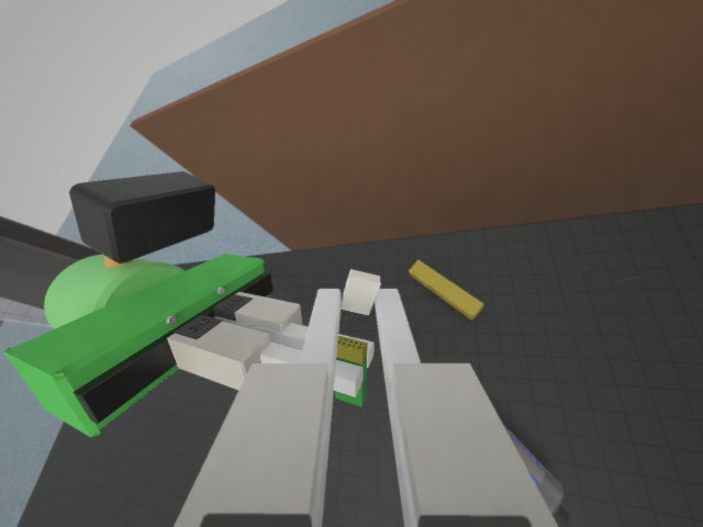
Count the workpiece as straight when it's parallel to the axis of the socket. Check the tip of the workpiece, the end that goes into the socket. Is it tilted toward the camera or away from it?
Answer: Away from it

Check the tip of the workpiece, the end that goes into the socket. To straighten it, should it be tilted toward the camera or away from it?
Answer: Toward the camera

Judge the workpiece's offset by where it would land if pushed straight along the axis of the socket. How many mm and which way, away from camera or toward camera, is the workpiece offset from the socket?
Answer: 7 mm away from the camera.

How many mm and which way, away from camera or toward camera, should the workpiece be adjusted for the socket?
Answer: 7 mm toward the camera.

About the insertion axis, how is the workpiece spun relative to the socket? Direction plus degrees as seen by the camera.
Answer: CCW 21°

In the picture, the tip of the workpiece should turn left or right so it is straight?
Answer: right

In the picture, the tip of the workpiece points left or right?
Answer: left

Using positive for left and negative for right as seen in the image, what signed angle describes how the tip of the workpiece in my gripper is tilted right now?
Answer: 15°
